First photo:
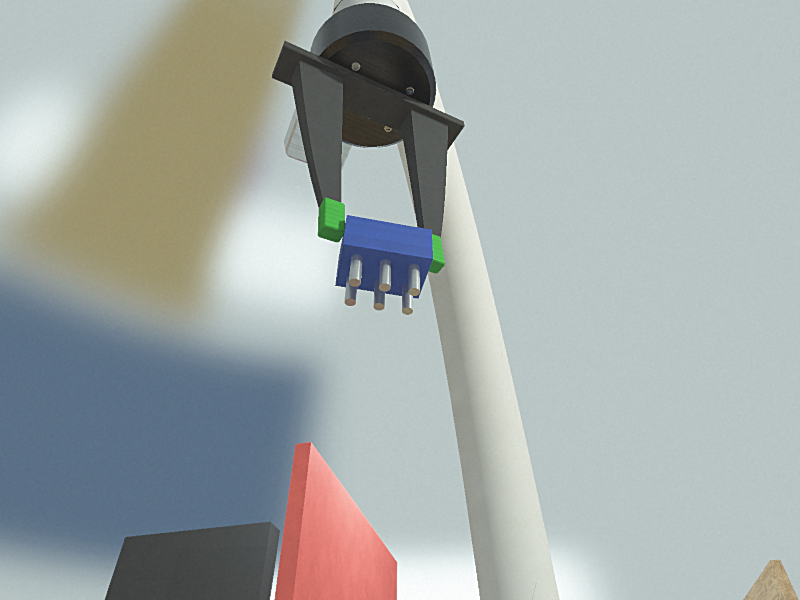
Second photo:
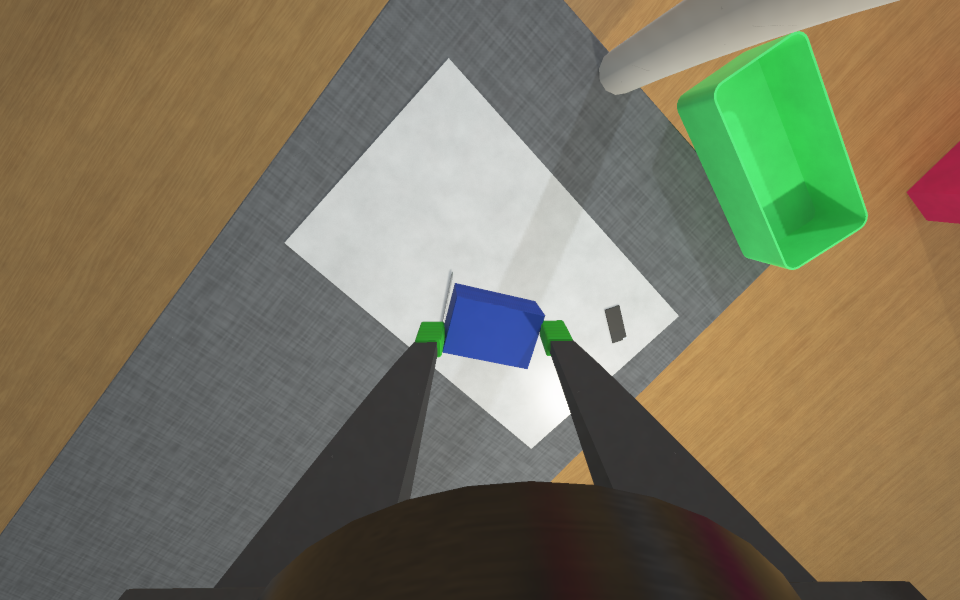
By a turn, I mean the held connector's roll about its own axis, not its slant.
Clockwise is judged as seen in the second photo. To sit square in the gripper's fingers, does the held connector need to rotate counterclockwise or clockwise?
Counterclockwise
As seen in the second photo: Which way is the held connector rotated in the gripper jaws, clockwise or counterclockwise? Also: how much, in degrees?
Clockwise, 16°
